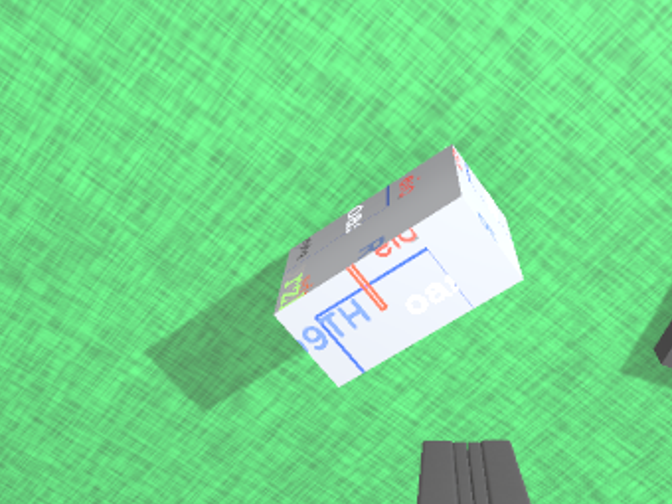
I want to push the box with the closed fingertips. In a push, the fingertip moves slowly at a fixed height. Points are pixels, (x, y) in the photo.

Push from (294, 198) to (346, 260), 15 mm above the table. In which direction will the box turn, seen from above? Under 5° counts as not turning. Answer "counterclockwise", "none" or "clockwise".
counterclockwise
